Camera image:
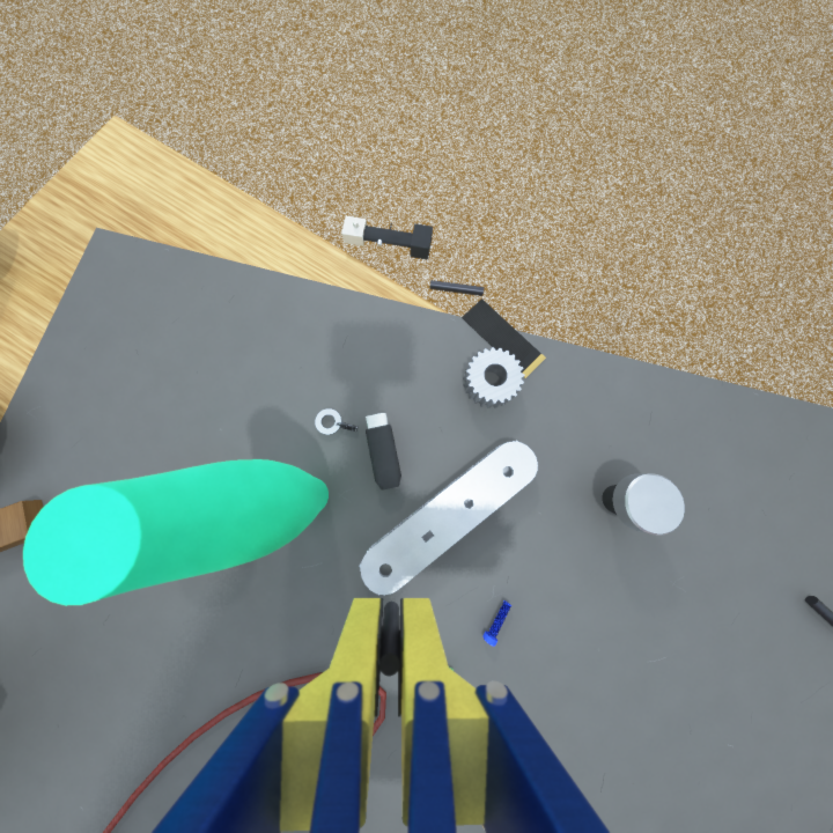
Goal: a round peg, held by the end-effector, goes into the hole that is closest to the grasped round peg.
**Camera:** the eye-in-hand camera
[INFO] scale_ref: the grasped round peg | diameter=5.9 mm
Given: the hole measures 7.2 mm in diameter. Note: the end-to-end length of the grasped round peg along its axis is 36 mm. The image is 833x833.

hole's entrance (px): (385, 570)
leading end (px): (391, 609)
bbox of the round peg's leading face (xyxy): [384, 601, 399, 617]
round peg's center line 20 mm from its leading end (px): (390, 635)
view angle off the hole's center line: 16°
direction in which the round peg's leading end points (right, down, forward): [-0.06, 0.15, 0.99]
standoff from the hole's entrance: 51.7 mm
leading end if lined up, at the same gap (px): (375, 608)
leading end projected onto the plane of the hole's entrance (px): (397, 571)
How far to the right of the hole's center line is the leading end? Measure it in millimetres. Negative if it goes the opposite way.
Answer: 6.5
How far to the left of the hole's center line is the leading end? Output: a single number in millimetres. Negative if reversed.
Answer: -6.5
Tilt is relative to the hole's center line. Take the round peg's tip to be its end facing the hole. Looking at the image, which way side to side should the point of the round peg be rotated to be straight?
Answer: Right
